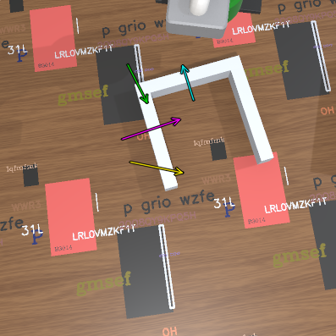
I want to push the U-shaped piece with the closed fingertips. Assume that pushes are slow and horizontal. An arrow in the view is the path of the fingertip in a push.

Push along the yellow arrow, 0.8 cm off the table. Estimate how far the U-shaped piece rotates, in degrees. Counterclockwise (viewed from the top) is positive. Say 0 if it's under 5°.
16

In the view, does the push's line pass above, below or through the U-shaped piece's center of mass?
Below it

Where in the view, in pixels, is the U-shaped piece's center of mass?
(198, 110)

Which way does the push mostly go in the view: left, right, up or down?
right

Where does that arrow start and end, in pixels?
From (130, 162) to (182, 172)
